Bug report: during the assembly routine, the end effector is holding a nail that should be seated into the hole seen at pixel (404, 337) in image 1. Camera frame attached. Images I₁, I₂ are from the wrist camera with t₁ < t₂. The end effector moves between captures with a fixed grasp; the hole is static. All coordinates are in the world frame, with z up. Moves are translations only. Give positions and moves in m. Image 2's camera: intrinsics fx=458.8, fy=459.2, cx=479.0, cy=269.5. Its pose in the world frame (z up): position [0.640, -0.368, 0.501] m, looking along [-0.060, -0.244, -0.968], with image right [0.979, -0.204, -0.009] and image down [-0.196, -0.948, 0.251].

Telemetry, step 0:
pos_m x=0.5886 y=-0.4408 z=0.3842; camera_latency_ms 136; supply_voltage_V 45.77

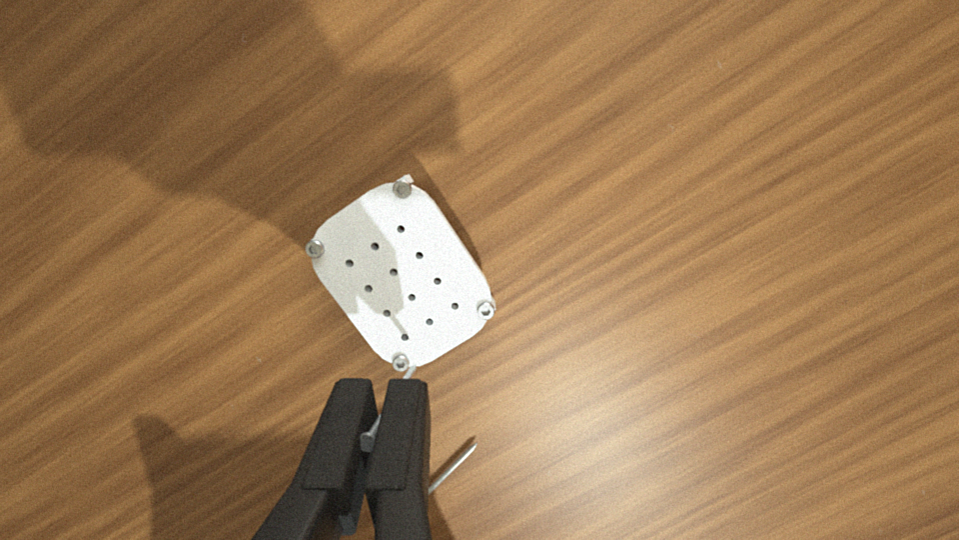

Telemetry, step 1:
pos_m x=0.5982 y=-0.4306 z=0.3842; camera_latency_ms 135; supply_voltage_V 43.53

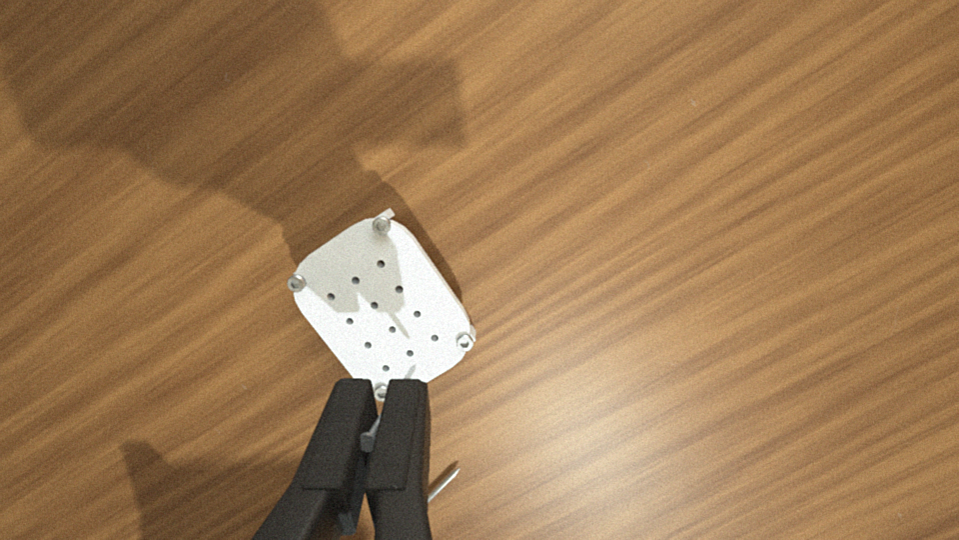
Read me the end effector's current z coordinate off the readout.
0.3842 m
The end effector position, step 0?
x=0.5886 y=-0.4408 z=0.3842
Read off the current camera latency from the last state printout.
135 ms
